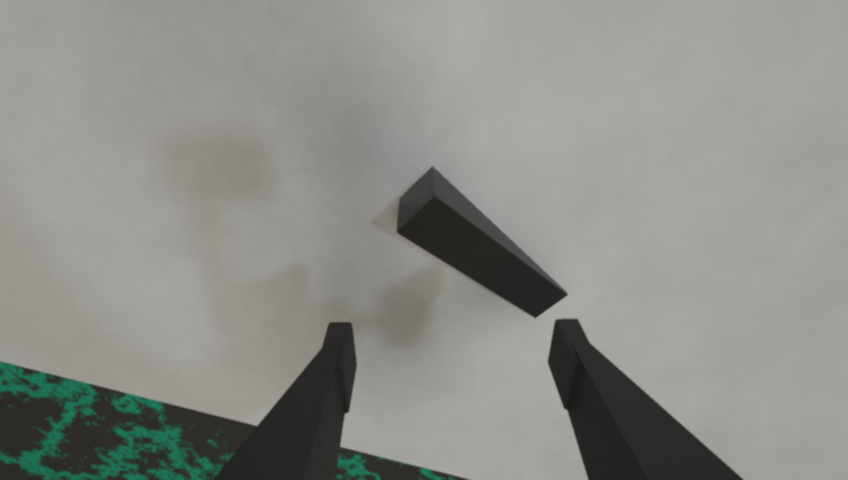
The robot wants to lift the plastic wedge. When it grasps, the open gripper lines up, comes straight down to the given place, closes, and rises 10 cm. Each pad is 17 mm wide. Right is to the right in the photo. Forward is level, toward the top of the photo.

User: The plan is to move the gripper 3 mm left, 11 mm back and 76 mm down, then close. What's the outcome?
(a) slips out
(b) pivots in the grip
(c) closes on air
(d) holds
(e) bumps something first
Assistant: e

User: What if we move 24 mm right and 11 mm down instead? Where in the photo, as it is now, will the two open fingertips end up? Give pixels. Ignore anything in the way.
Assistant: (425, 322) and (608, 319)

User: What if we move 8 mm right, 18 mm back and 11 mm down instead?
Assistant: (382, 359) and (555, 356)

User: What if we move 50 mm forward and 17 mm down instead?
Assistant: (349, 185) and (558, 182)
